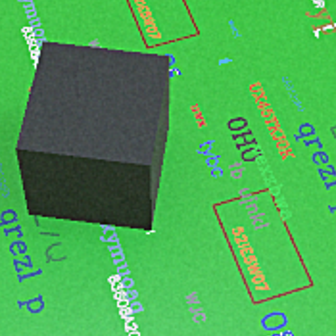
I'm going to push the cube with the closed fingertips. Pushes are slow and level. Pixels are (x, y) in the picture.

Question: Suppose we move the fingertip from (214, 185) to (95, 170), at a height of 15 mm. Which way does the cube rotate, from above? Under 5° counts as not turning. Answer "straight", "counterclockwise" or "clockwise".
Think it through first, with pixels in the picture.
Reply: In the picture, it goes mostly left.
The center of mass is at (97, 136). Projected to the push's height, it's at (99, 153).
The push's line passes below the center of mass.
Pushing left, below the center of mass, turns it clockwise.
Answer: clockwise
